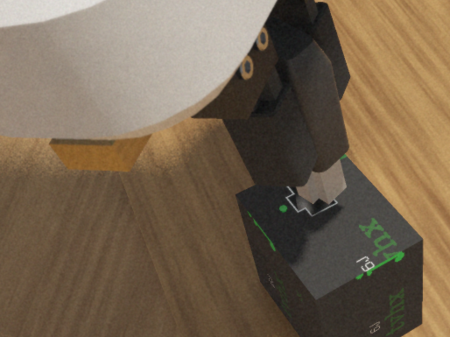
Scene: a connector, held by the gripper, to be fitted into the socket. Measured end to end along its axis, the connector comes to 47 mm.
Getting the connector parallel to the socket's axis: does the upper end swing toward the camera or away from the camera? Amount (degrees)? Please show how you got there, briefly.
If it were straight, the connector would be seen about 43° from end-on
It's seen about 41° from end-on
Its upper end leans 43 - 41 = 2° toward the camera, so its lower end points away from the camera
Answer: away, 2°

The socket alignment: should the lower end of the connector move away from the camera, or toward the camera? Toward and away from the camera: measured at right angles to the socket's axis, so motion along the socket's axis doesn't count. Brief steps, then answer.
Lower end at [320, 185], socket at [312, 194]
Gap along the axis ≈ 7.8 mm
Pushed straight in, it lands at [323, 206]
Its miss has a component of 13.2 px toward the camera
Scale that way ≈ 2.89 px/mm
Offset = 13.2 / 2.89 = 4.6 mm
Answer: away

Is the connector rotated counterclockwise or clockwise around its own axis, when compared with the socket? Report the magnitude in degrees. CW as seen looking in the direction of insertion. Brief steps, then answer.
Across its lower end, its midline runs from [308, 197] to [332, 174]
Matched to the socket, that would run from [306, 194] to [335, 177]
So it's rolled about 15° counterclockwise
Answer: counterclockwise, 15°
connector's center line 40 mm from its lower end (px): [286, 63]
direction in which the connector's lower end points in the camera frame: [0.08, 0.56, 0.83]
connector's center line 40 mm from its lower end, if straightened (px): [301, 56]
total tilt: 5°
